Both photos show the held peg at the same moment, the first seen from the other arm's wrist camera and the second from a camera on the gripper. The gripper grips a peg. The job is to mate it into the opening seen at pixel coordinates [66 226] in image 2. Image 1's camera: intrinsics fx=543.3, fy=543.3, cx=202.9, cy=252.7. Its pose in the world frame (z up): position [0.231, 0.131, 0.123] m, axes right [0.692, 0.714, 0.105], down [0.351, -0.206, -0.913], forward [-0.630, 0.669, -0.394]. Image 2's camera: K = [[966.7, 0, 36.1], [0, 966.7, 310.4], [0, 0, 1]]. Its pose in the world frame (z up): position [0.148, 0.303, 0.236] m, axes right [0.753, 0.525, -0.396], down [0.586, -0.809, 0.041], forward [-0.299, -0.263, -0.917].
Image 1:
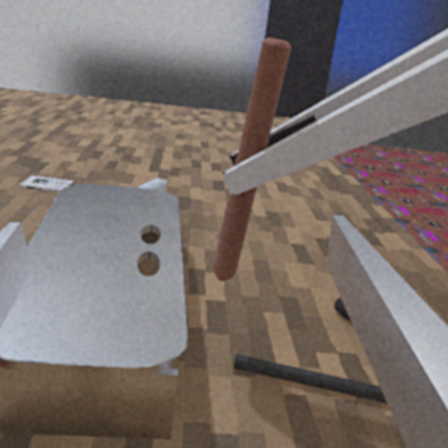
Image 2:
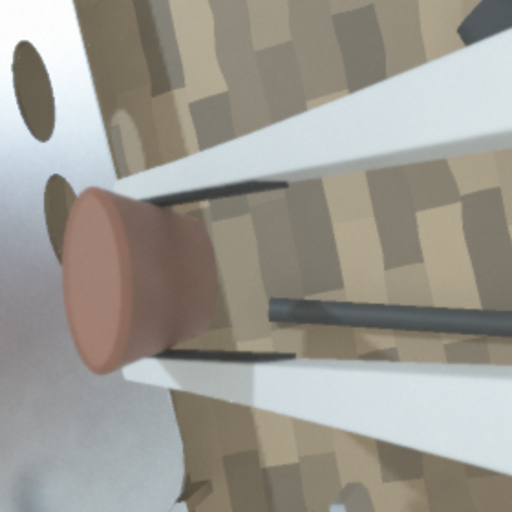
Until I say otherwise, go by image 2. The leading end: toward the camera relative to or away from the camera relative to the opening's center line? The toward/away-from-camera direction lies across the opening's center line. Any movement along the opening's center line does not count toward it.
Toward
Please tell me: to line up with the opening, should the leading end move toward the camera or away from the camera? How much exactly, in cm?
Away, 3.32 cm
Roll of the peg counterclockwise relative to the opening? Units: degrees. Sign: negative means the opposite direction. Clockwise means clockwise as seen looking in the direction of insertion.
-11
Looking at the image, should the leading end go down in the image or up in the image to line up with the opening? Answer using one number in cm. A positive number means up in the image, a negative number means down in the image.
0.95
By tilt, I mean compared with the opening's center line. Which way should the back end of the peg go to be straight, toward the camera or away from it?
Away from the camera, by 5°.
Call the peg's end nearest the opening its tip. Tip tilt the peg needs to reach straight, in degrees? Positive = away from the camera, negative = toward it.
-5°
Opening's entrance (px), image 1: x=148, y=263
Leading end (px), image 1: x=224, y=268
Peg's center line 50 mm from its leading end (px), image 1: x=254, y=139
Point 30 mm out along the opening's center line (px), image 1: x=153, y=193
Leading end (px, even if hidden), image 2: x=195, y=276
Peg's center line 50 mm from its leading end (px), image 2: x=146, y=278
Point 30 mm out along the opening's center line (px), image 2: x=11, y=220
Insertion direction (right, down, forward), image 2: [0.40, -0.04, 0.92]
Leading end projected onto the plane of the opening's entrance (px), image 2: x=205, y=276
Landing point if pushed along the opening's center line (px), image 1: x=221, y=289
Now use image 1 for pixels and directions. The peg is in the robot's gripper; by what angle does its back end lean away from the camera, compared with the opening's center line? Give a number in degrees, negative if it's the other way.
-1
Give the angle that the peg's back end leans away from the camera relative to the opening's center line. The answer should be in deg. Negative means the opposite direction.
-1
